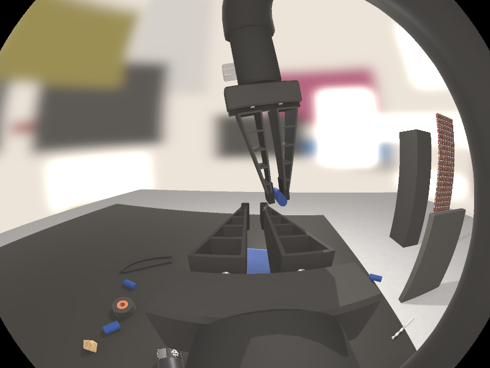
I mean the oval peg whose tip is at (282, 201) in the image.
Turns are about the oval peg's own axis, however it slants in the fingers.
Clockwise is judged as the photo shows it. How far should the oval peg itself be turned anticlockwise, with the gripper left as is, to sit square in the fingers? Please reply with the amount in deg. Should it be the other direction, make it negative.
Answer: -19
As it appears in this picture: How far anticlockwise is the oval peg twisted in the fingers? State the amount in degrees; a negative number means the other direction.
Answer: 19
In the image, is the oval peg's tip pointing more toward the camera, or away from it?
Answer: Toward
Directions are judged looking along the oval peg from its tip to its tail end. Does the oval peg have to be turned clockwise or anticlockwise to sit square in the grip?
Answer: Clockwise
